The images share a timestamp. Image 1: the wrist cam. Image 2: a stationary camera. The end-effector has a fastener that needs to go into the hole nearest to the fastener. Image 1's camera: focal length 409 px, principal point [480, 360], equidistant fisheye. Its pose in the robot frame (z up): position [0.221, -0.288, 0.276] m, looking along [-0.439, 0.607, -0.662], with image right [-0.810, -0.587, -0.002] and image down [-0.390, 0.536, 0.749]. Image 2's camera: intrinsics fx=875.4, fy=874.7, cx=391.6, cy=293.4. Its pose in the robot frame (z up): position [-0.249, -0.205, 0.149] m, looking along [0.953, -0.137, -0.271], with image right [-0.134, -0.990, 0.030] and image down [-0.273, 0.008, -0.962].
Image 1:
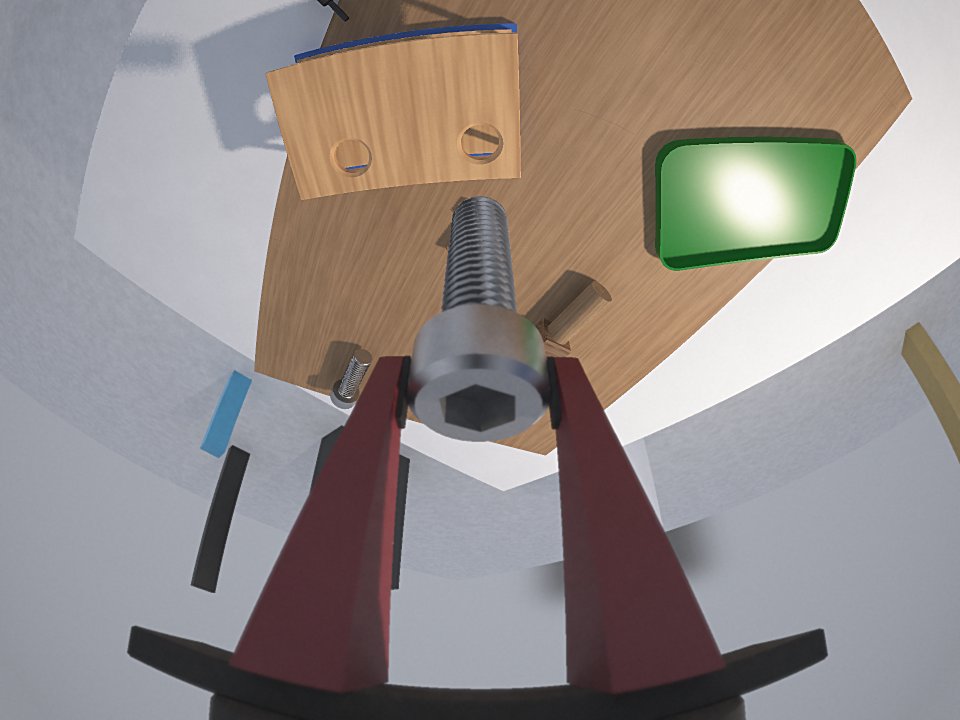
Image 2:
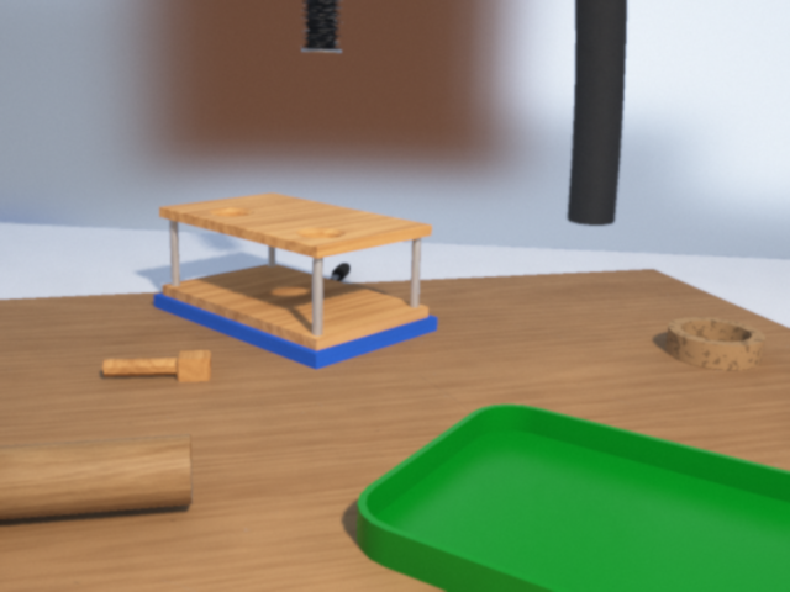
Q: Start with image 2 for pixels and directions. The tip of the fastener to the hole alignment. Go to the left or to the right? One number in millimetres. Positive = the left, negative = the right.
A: -0.1
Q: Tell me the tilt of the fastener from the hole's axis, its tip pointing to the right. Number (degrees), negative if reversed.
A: 0
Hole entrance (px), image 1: [480, 143]
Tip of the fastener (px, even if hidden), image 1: [479, 219]
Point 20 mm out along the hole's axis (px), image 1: [480, 156]
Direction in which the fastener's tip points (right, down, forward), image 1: [0.00, -0.75, 0.66]
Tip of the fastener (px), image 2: [321, 52]
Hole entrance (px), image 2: [320, 233]
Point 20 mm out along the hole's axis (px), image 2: [320, 193]
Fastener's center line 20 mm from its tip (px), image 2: [321, 7]
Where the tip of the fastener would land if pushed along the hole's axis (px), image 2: [320, 233]
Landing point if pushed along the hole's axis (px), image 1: [479, 144]
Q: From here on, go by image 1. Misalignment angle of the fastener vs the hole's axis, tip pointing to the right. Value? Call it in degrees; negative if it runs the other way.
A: 0
